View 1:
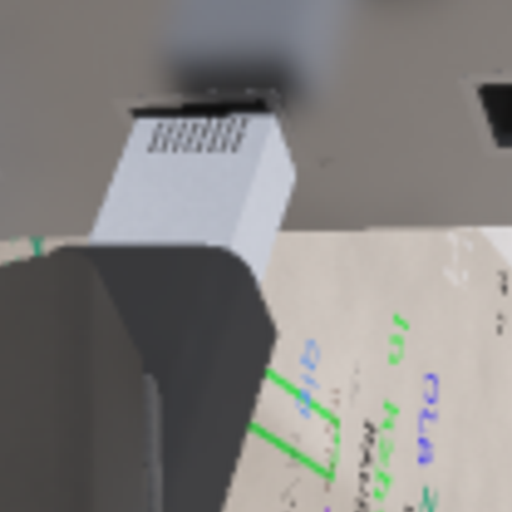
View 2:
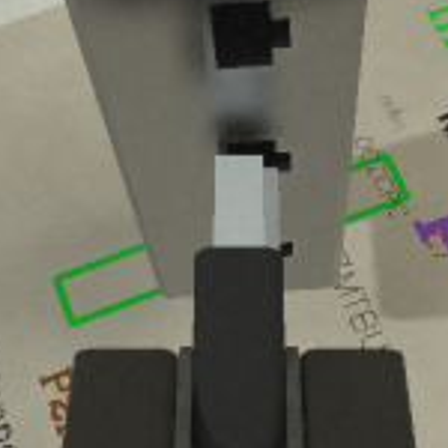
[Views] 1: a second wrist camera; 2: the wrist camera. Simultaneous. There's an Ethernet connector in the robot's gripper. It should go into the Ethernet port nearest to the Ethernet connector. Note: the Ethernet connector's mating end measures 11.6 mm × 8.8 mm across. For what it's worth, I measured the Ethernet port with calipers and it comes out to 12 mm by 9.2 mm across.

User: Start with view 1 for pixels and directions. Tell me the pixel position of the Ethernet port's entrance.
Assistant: x=209, y=132
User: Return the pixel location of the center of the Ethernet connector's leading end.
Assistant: x=217, y=144
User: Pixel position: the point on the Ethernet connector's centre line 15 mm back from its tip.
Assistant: x=164, y=291
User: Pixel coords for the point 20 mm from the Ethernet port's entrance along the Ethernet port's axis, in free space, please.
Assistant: x=143, y=332
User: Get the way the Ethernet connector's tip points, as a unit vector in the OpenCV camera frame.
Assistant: [0.30, -0.81, 0.51]
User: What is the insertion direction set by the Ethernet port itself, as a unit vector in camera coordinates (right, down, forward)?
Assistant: [0.29, -0.83, 0.48]
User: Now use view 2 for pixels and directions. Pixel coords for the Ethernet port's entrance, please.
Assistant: x=252, y=163
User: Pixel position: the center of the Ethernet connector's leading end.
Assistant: x=238, y=175
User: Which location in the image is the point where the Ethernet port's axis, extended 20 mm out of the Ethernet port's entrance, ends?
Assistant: x=259, y=289
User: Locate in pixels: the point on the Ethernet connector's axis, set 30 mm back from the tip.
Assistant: x=238, y=374
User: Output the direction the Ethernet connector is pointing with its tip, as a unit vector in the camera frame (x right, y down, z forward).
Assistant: [0.00, -0.94, 0.34]
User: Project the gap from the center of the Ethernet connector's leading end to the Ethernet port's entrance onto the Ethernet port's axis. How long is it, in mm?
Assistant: 3.2 mm
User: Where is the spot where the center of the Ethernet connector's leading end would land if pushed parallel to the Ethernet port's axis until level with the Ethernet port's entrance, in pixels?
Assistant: x=237, y=156
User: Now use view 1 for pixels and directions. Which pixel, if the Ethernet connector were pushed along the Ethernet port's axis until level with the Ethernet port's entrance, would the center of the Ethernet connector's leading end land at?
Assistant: x=227, y=114
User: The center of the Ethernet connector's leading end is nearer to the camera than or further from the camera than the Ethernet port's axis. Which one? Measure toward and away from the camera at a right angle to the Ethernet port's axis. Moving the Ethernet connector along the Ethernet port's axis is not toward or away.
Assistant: Nearer
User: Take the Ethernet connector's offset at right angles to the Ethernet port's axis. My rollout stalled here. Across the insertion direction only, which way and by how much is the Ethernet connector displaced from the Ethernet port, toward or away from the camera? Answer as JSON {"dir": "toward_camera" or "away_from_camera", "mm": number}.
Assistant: {"dir": "toward_camera", "mm": 3.0}
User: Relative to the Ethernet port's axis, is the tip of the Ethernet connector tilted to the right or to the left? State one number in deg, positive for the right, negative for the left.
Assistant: 1
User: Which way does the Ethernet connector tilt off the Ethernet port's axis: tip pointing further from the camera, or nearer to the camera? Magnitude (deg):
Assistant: Further, 2°
